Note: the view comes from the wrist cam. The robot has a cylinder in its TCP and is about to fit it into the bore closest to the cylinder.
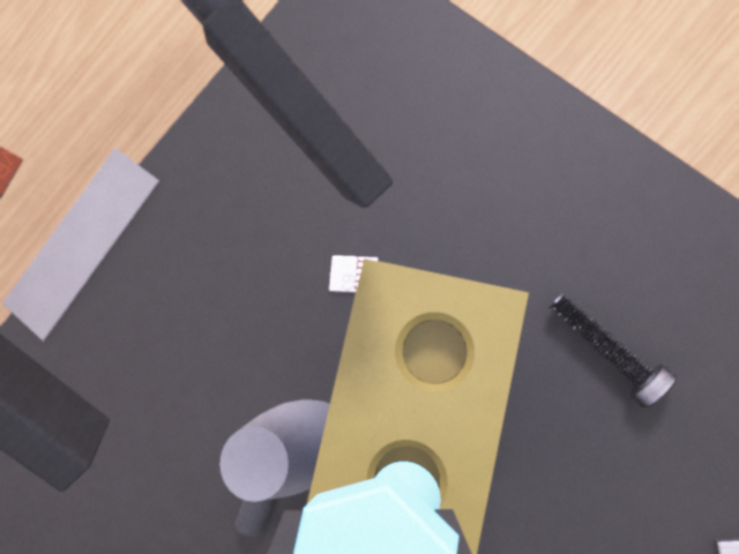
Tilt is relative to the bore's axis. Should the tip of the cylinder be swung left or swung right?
It should be swung left.

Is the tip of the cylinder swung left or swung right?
It's swung right.

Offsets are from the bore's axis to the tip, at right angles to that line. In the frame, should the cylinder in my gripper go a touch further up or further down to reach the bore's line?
up

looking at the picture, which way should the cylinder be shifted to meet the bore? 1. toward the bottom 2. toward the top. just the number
2

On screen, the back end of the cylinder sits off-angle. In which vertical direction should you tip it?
Up

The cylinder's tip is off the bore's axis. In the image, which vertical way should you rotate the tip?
Down
